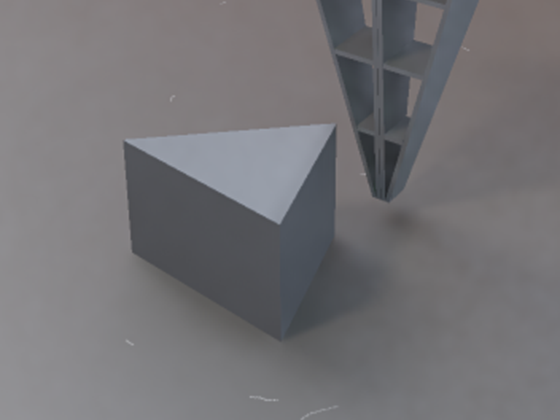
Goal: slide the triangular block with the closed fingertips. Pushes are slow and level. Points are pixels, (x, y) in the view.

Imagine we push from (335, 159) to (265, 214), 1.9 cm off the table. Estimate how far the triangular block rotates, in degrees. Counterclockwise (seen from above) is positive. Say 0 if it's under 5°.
-21
